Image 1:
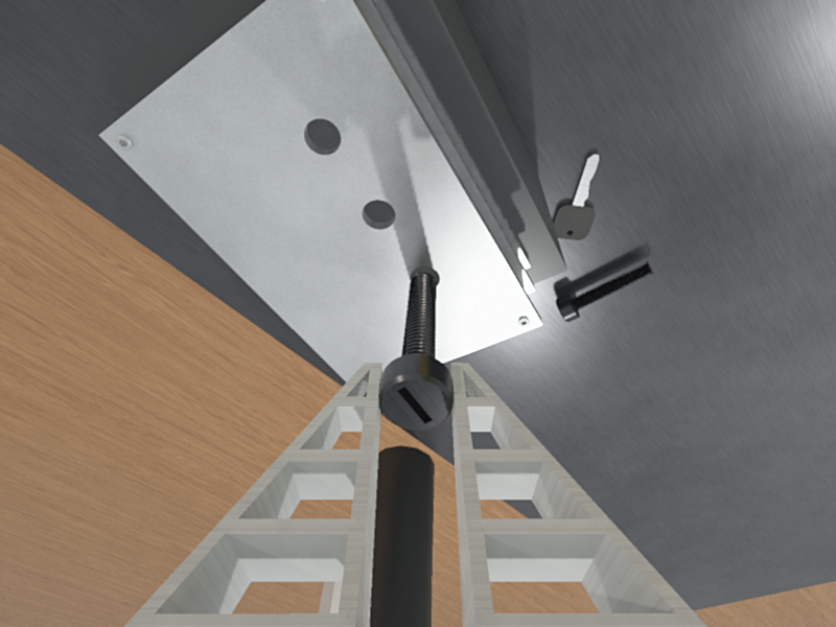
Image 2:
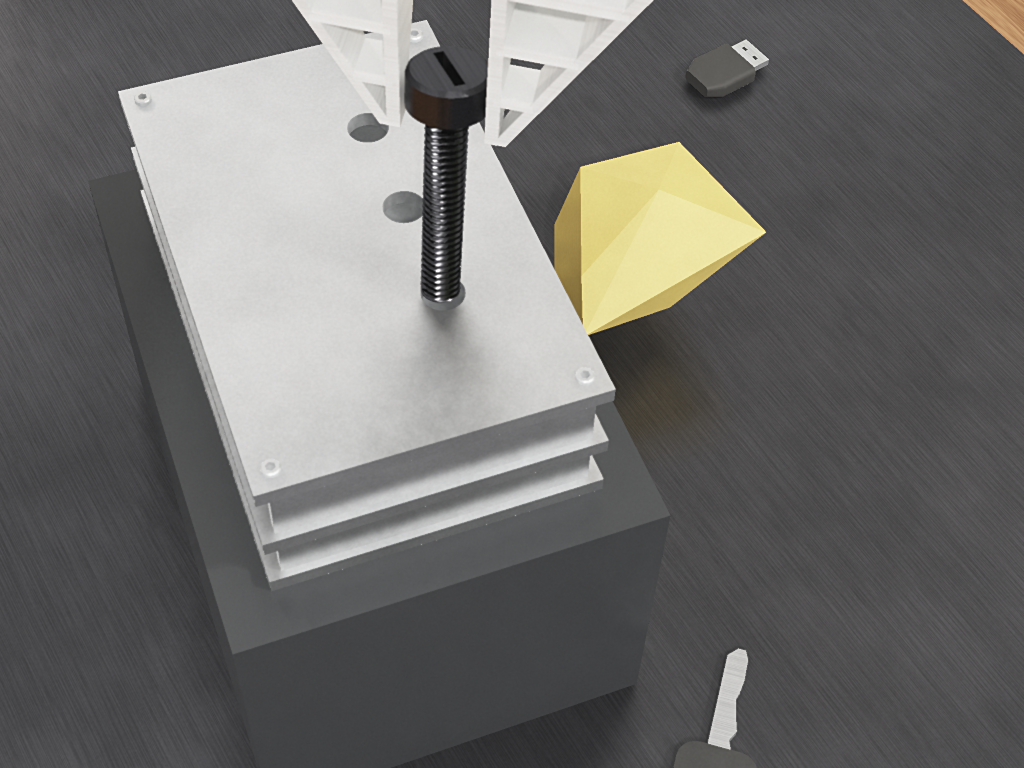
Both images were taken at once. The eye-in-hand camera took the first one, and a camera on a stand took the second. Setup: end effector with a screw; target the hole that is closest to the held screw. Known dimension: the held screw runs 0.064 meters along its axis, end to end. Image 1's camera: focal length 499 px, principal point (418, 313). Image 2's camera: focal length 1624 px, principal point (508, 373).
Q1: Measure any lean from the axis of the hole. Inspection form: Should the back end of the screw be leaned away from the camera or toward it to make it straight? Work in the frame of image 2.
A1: The back end should be leaned 8° toward the camera.

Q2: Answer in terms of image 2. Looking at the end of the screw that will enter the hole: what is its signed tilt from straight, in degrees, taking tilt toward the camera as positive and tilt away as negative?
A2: 8°

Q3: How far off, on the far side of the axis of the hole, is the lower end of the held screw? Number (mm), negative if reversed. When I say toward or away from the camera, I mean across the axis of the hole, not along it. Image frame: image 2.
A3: -0.7

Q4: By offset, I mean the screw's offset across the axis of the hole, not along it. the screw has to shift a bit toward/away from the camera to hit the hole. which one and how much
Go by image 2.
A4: away, 0.7 mm

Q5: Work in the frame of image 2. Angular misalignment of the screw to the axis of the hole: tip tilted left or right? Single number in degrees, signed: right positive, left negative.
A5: -2

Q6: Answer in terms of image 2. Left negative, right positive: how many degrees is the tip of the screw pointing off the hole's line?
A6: -2°
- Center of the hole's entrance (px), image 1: (425, 278)
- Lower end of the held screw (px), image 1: (423, 283)
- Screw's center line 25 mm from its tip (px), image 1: (420, 321)
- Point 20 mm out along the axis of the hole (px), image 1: (422, 315)
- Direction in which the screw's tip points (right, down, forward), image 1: [0.04, -0.53, 0.85]
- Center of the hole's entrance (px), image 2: (443, 292)
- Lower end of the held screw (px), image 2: (440, 290)
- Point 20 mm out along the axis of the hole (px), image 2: (442, 238)
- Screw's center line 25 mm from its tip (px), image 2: (443, 210)
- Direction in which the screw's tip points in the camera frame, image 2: [-0.06, 0.71, 0.71]
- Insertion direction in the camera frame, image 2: [-0.03, 0.60, 0.80]
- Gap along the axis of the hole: 1.7 mm
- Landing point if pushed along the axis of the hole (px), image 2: (440, 294)
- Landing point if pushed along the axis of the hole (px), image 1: (423, 280)

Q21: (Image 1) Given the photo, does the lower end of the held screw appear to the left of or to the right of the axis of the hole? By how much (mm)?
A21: 0.5 mm left
